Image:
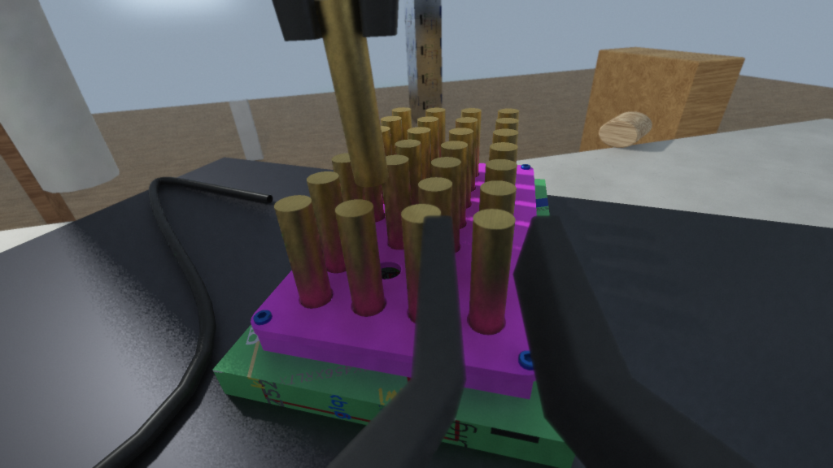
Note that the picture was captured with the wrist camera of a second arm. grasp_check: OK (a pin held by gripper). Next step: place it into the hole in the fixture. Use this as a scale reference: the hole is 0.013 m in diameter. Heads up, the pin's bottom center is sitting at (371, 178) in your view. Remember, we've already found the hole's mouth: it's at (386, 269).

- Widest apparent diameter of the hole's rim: 29 px
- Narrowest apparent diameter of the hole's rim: 17 px
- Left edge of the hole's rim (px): (372, 271)
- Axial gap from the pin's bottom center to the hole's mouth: 45.6 mm
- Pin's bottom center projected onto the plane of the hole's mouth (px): (383, 275)
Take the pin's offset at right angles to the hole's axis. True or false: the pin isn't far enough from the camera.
True
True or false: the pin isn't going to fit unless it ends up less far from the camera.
False
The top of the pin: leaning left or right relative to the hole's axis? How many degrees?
Left, 4°
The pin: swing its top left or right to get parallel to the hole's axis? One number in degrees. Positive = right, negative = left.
4
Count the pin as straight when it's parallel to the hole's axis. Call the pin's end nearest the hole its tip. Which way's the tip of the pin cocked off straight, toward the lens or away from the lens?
Away
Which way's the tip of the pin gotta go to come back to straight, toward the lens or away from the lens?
Toward
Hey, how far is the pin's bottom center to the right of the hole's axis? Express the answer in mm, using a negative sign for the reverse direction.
-1.8
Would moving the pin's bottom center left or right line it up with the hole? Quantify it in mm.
Right, 1.8 mm
